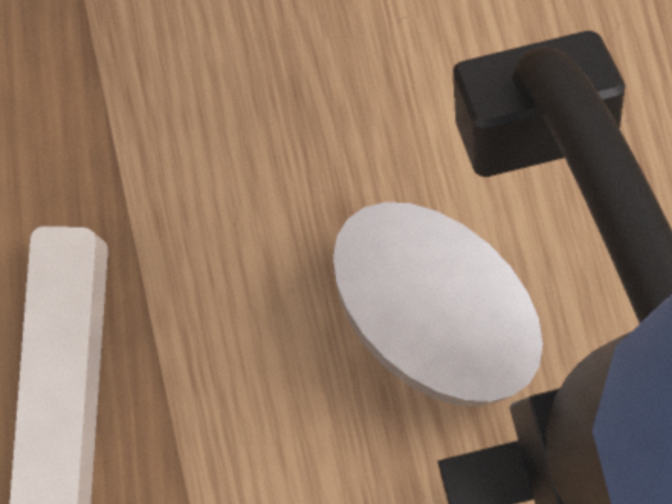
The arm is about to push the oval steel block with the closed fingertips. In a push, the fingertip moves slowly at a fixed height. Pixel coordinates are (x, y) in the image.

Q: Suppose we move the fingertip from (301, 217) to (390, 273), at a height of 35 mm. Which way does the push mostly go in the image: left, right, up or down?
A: right

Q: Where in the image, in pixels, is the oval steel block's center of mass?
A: (434, 307)

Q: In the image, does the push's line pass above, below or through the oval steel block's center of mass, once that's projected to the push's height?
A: Through it

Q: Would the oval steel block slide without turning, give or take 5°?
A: Yes
